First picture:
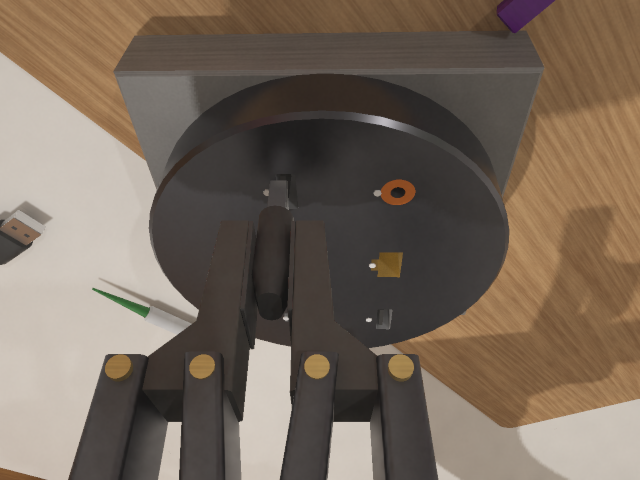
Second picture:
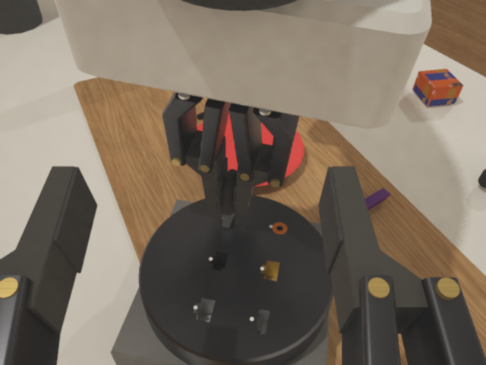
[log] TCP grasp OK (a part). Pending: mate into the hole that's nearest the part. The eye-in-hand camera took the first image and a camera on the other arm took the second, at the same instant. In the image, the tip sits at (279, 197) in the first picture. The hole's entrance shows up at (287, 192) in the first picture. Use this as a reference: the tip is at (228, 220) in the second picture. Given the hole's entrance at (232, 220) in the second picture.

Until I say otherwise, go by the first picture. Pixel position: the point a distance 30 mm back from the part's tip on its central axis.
(272, 282)
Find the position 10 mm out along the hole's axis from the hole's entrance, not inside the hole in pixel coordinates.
(284, 219)
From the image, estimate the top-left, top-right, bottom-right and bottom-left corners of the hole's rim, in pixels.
(275, 174), (295, 174), (298, 209), (279, 209)
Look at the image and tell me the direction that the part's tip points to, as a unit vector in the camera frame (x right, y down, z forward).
[0.00, -0.70, 0.72]
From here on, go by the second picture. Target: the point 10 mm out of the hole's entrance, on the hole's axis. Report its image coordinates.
(232, 209)
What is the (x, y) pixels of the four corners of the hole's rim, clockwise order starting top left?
(230, 211), (238, 213), (233, 228), (225, 227)
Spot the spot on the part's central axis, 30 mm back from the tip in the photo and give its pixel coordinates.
(231, 183)
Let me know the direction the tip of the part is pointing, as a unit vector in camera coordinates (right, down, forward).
[-0.07, 0.74, 0.67]
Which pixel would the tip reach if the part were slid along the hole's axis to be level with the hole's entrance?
(228, 221)
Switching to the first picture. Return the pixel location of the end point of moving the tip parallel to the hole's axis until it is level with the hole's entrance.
(280, 196)
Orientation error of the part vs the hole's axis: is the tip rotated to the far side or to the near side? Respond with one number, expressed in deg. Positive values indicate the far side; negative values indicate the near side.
4.1
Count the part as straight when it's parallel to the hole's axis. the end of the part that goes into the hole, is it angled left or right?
left
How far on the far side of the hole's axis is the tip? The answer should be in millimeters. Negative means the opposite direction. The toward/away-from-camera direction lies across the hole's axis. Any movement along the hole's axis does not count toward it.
2
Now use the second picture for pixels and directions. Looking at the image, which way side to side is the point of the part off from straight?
Left
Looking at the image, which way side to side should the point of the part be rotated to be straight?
Right
